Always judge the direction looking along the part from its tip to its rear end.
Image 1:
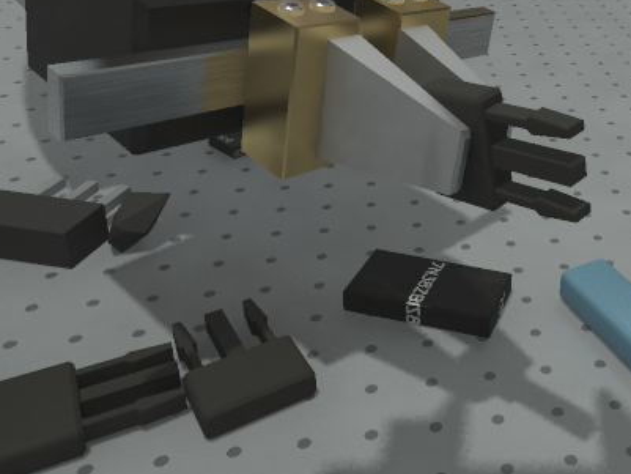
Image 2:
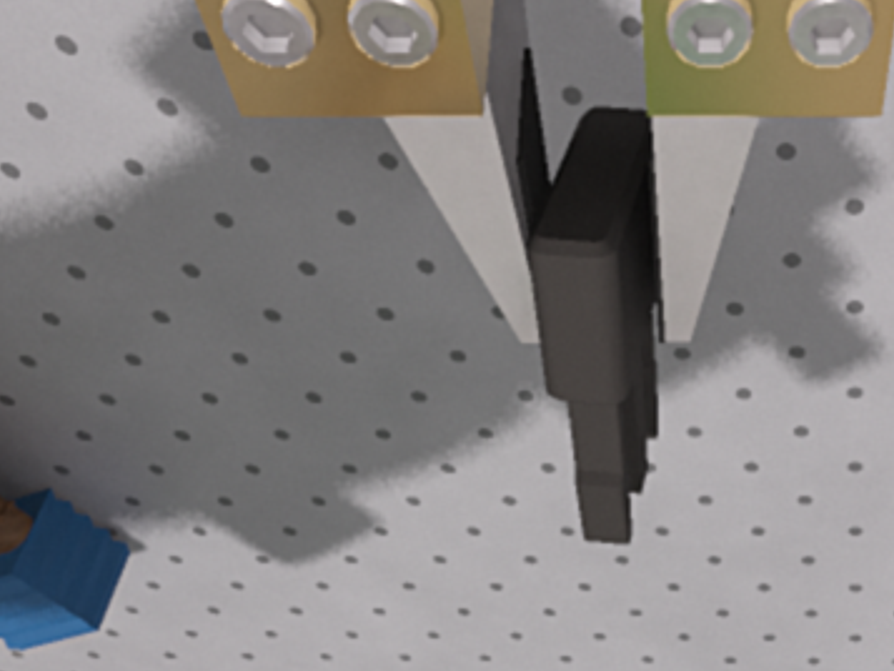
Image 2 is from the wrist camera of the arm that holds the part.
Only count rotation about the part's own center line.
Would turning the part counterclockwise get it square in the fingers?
no
